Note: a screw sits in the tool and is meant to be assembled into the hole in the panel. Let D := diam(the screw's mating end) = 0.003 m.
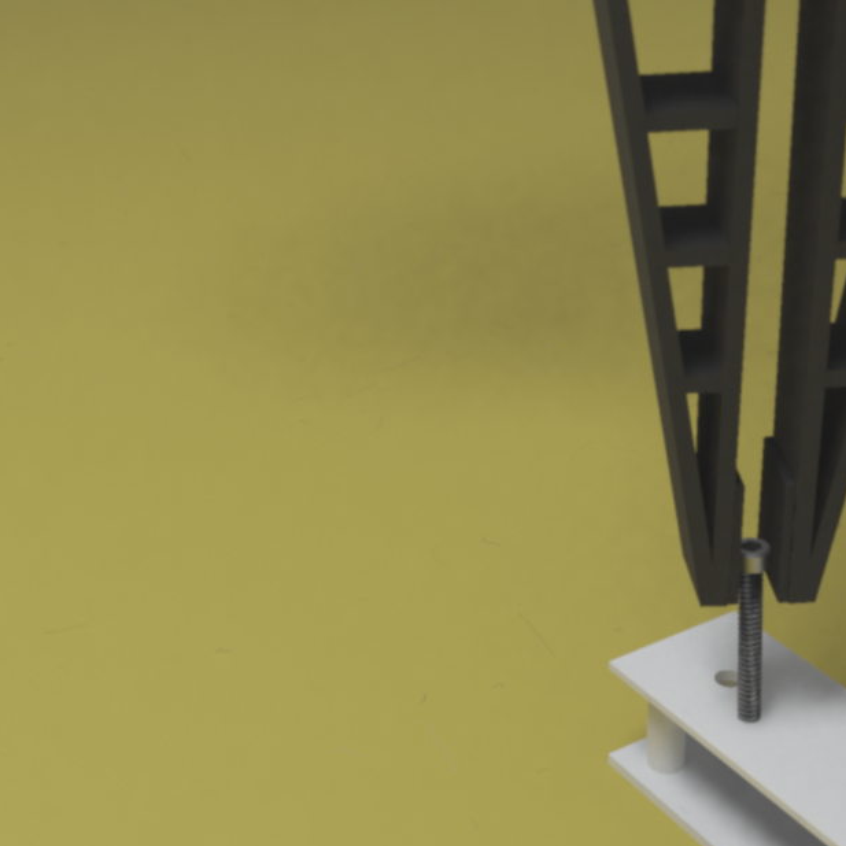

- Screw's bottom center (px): (748,717)
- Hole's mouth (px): (728,678)
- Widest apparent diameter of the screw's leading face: 24 px
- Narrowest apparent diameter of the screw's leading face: 14 px
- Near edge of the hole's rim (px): (728,687)
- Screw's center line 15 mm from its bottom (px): (750,614)
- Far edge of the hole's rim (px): (729,670)
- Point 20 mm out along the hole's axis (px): (734,546)
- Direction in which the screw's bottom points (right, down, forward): [0.09, 0.92, 0.38]

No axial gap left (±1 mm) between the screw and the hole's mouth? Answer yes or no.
Yes
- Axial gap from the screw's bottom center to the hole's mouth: 0 mm
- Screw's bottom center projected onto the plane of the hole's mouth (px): (748,718)

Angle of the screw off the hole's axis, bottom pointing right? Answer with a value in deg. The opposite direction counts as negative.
1

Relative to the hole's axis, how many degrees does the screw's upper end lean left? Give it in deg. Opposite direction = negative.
1

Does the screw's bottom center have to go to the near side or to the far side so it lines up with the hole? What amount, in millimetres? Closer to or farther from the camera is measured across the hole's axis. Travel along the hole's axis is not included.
8 mm to the far side
